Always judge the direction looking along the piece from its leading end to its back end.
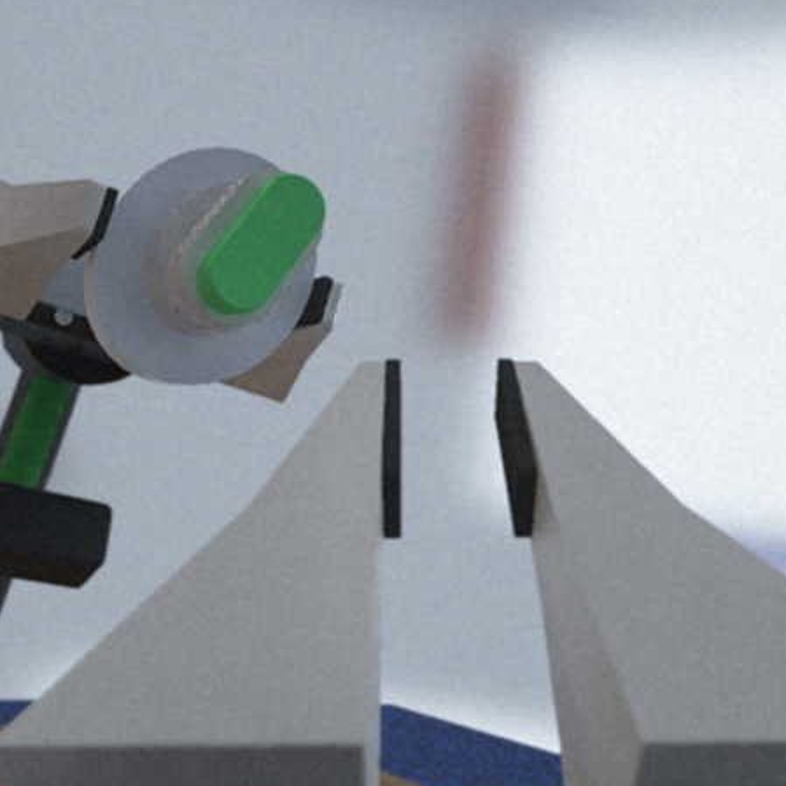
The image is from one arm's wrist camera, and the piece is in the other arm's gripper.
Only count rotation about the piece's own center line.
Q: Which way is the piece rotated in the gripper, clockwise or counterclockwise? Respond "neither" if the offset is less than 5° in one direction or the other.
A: clockwise
